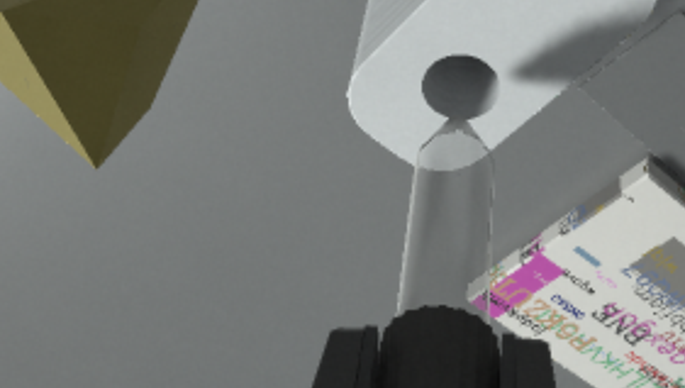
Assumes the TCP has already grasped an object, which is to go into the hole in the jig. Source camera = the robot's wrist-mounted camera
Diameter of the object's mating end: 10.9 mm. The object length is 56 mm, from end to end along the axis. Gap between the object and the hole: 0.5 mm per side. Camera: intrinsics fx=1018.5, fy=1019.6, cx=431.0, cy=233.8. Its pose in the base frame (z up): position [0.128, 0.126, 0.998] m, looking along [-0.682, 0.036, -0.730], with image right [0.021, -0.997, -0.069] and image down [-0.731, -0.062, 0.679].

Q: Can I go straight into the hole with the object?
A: Yes. It's lined up and straight, so guide it straight in.
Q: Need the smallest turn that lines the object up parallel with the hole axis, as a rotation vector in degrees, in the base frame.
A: [0, 0, 0]
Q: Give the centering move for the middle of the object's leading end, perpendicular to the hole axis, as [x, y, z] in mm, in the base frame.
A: [0.1, 0.0, 0.0]
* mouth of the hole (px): (460, 88)
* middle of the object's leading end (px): (458, 122)
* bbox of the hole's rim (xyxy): [421, 54, 499, 119]
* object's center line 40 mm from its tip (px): (441, 327)
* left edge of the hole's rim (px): (421, 84)
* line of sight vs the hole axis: 34.8 degrees
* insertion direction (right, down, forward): [0.07, -0.68, 0.73]
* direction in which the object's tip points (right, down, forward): [0.07, -0.68, 0.73]
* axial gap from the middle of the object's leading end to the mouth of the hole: 9 mm
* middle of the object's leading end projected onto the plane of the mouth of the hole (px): (460, 88)
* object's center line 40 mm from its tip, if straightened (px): (440, 327)
